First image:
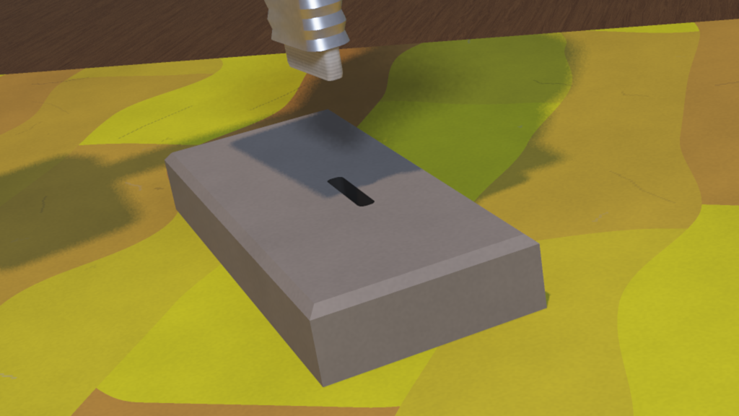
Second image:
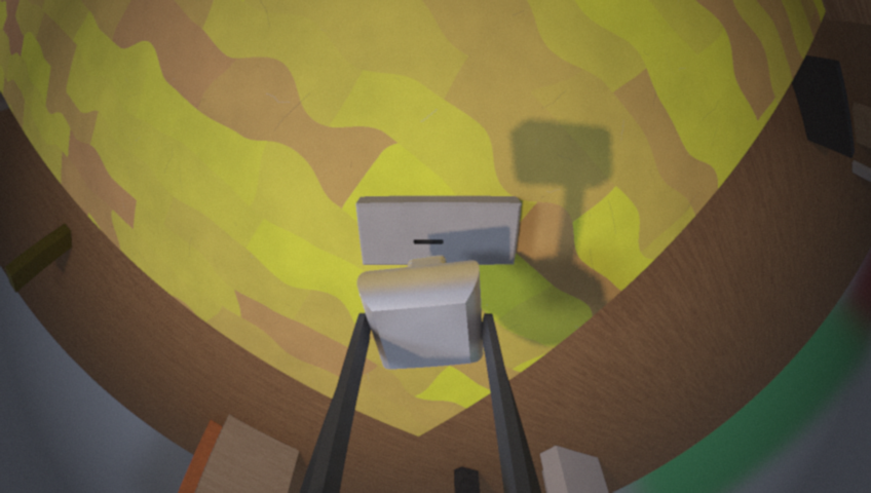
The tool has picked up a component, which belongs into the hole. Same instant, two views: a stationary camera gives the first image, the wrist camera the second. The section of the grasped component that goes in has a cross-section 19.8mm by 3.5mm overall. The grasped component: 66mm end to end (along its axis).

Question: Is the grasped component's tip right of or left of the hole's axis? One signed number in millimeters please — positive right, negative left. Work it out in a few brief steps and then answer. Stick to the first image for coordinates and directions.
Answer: Tip at (315, 71), hole at (350, 191)
Gap along the axis ≈ 27.2 mm
Pushed straight in, it lands at (337, 194)
Its miss has a component of 13.0 px left
Scale that way ≈ 4.75 px/mm
Offset = 13.0 / 4.75 = 2.7 mm
So: -2.7

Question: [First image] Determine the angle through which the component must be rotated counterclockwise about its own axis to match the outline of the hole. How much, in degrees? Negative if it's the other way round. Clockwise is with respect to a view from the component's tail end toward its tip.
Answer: -7

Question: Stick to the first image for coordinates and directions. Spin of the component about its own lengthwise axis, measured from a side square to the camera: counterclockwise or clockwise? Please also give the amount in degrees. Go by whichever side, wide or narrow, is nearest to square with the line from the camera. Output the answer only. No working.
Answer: counterclockwise, 25°

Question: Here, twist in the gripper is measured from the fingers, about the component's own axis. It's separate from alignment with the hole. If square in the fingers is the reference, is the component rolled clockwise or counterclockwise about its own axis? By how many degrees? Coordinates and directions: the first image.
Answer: counterclockwise, 7°
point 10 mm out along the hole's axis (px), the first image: (342, 147)
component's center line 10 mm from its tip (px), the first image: (306, 23)
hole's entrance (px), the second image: (428, 241)
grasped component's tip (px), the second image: (427, 258)
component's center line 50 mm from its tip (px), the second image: (425, 315)
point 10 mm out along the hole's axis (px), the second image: (428, 249)
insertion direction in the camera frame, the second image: [0.00, -0.47, 0.88]
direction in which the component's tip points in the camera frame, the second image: [0.00, -0.47, 0.88]
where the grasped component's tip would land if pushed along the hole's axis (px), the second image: (428, 237)
